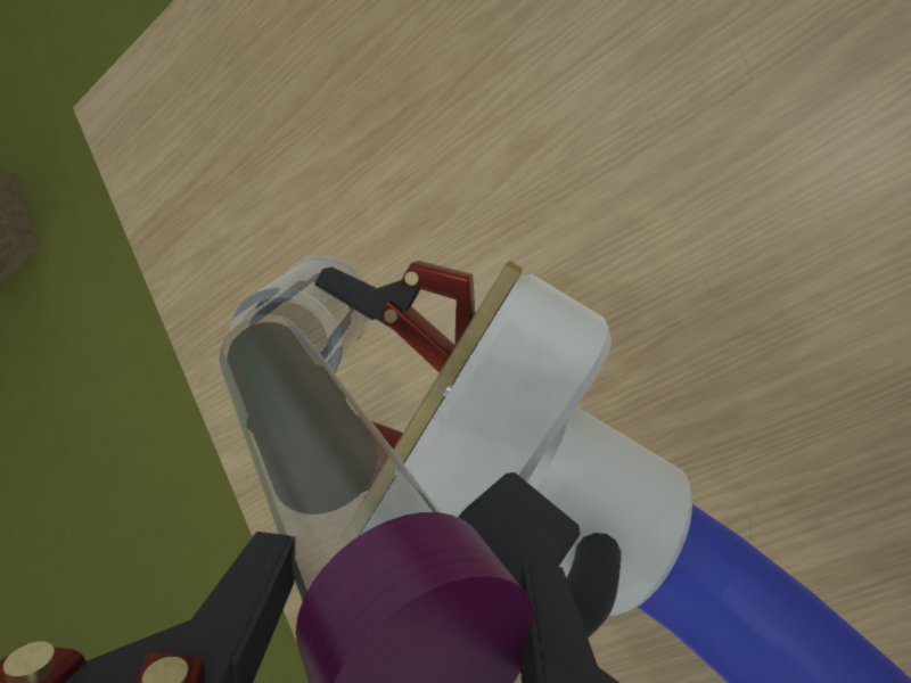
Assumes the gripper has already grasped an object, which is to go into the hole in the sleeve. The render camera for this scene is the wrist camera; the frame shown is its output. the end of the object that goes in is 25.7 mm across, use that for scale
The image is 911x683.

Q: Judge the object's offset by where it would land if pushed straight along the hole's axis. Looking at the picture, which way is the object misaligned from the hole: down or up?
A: Up
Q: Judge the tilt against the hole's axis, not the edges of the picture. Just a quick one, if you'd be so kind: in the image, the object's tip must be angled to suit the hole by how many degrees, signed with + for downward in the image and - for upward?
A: +4°
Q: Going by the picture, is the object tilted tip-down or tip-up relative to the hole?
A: tip-up
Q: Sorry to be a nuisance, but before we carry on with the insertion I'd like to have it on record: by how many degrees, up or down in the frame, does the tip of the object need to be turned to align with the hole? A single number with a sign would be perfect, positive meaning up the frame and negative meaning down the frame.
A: -4°
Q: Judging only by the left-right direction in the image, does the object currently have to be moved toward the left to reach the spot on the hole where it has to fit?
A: Yes
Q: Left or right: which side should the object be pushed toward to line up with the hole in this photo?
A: left
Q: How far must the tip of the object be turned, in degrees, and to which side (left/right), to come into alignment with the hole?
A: 30 degrees, right
